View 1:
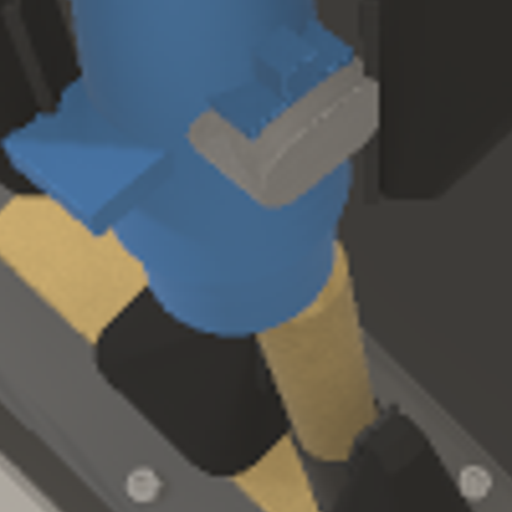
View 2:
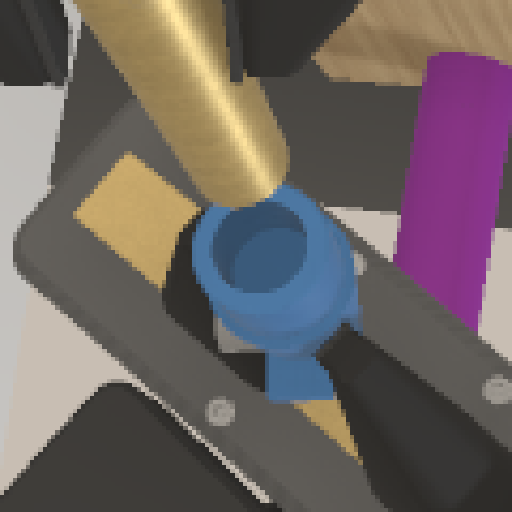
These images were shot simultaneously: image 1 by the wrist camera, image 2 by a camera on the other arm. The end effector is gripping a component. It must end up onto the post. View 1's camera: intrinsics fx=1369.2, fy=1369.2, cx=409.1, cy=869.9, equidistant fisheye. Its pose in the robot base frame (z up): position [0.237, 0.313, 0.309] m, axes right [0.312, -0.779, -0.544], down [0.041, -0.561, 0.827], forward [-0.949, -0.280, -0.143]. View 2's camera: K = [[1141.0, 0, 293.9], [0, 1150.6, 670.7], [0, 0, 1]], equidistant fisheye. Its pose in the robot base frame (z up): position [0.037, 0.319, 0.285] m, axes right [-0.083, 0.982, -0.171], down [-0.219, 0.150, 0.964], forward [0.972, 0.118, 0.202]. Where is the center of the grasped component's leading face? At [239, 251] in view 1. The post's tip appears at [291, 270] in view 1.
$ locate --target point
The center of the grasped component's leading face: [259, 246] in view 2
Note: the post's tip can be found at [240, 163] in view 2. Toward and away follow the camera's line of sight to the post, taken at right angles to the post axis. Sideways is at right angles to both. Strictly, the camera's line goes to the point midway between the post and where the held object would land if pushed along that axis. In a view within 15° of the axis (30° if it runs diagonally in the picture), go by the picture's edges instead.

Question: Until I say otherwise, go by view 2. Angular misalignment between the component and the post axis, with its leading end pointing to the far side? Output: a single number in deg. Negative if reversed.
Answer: -4
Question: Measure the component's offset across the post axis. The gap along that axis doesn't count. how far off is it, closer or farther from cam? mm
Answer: closer, 3.2 mm
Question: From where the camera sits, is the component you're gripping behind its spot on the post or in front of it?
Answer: In front
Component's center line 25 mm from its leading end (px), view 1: [200, 47]
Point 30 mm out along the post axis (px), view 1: [231, 72]
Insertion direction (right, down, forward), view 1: [0.04, -0.02, 1.00]
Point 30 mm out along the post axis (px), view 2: [301, 276]
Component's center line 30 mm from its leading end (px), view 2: [310, 317]
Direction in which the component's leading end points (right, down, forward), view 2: [-0.18, 0.07, -0.98]
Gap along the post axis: 10.7 mm
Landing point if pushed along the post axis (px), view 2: [233, 202]
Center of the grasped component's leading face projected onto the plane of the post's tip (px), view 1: [260, 307]
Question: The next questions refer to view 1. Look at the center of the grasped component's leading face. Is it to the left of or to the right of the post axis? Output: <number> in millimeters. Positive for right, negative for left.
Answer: -3.2
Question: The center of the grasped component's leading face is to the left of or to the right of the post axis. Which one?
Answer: Left
